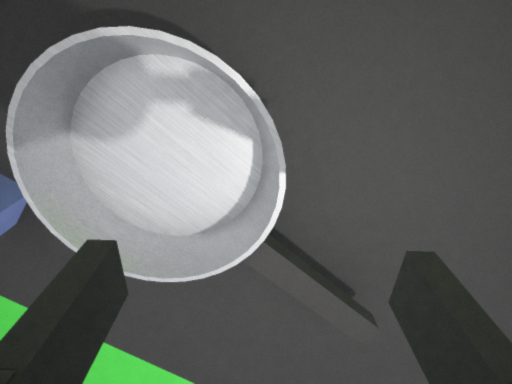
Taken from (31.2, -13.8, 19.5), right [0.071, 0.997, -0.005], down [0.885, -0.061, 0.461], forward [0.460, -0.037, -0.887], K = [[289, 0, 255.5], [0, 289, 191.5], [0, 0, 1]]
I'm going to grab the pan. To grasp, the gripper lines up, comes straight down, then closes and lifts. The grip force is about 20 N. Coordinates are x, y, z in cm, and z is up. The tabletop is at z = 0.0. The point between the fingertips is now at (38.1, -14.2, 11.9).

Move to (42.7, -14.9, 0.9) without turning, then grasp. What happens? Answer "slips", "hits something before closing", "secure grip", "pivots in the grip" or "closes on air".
pivots in the grip

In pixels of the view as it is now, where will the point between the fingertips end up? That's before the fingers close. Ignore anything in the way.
(252, 214)

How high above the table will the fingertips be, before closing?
0.9 cm
